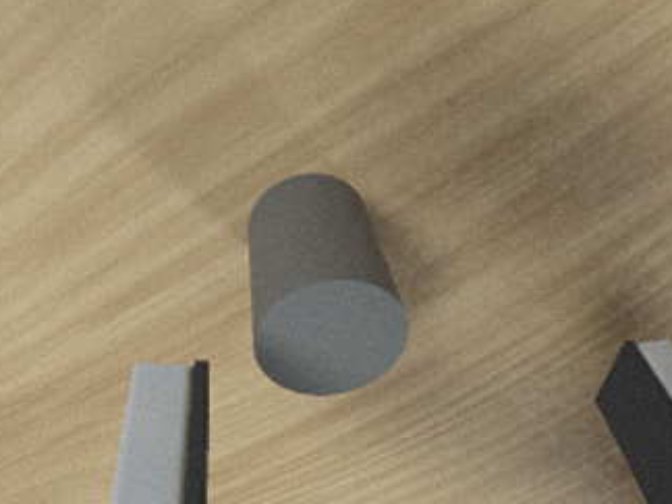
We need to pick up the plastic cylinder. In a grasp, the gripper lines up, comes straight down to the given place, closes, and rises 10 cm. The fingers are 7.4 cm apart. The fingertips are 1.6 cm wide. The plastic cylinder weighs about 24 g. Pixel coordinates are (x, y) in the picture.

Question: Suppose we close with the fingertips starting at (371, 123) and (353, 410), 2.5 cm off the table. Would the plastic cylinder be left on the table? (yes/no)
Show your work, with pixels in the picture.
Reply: Way in: clear.
The fingers overlap it by 1.5 cm from their tips.
Width at the pads: 2.8 cm
Once gripped, the pads press on it about 5° from head-on.
Weight: about 24 g
Center of mass: (319, 278), 0.9 cm horizontally from the middle of where it's gripped
The pads can hold that.
Answer: no
